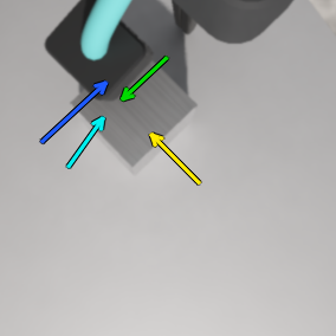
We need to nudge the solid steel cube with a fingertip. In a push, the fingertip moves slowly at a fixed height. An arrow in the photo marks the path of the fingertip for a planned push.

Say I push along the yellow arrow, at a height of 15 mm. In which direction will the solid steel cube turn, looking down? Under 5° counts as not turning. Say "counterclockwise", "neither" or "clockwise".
neither
